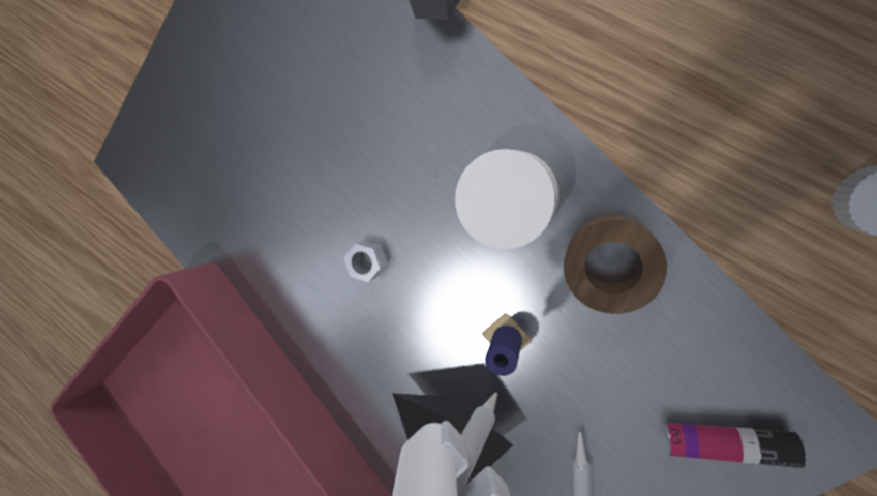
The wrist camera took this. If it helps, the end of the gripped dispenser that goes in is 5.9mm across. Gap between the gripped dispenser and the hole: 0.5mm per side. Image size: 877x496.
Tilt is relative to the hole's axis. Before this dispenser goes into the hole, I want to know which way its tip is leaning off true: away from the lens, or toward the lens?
Away from the lens
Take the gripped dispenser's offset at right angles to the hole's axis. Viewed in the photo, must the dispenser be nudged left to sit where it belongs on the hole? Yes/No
Yes
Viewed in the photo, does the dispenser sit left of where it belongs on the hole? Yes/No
No
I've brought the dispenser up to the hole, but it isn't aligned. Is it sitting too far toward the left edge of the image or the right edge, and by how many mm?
The right edge, 1.7 mm
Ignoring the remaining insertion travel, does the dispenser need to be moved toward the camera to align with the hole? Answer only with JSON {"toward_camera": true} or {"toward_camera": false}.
{"toward_camera": true}
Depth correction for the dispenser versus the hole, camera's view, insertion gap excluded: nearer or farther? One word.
nearer
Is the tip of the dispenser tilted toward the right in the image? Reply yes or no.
yes
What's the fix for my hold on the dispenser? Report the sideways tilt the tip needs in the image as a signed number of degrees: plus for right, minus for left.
-6.1°
